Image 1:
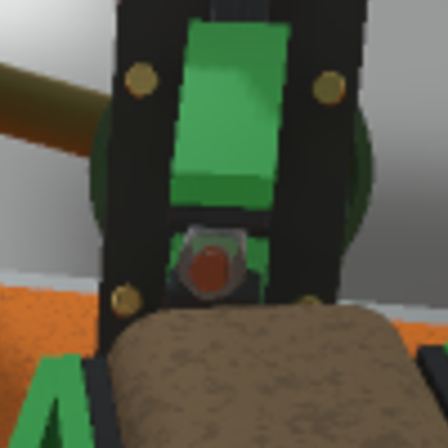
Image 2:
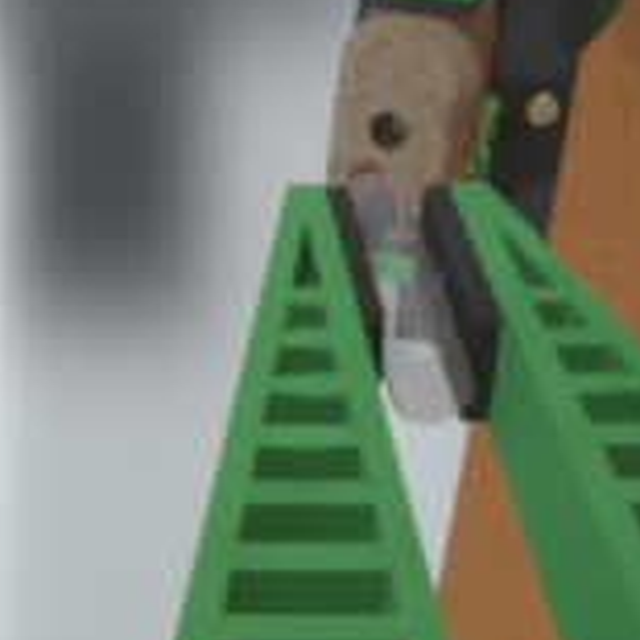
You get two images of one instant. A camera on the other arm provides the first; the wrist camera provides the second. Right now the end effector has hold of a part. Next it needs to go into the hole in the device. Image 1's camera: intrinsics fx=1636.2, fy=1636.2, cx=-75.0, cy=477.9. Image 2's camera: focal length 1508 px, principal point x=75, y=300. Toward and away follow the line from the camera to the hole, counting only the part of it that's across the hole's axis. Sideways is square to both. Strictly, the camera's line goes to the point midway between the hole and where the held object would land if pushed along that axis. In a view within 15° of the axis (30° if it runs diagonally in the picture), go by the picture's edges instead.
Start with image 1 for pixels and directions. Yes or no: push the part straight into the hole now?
No. Swing the part's back end 3 degrees to the left and 19 degrees toward the viewer, pivoting on its tip. Then slide it straight in.
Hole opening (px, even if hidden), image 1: x=246, y=365
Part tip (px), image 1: x=210, y=272
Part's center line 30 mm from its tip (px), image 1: x=215, y=241
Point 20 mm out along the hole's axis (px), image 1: x=214, y=270
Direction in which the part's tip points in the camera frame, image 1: [-0.19, 0.24, -0.95]
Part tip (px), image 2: x=364, y=176
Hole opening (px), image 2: x=389, y=131
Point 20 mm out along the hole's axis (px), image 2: x=362, y=180
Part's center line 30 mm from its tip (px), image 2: x=416, y=344
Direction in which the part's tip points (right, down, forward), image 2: [0.02, -0.52, 0.86]
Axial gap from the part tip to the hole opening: 20.0 mm
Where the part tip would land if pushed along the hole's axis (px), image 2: x=391, y=127
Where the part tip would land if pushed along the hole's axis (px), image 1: x=241, y=367
